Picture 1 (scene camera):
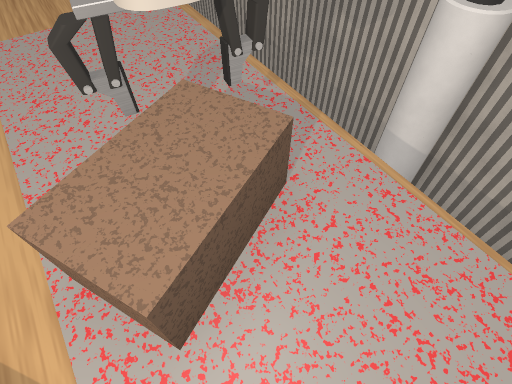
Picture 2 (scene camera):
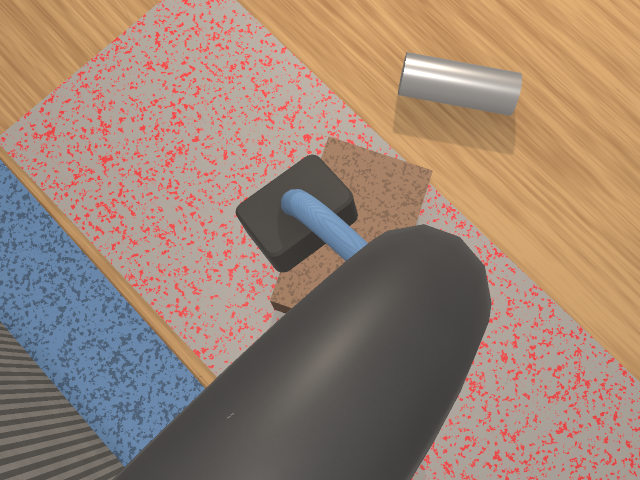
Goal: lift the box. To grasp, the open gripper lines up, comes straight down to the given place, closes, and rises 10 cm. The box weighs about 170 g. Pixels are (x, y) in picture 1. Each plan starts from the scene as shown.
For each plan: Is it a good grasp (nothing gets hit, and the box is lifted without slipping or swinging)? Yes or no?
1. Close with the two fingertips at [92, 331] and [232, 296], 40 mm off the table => No
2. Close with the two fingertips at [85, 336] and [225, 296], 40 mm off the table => No
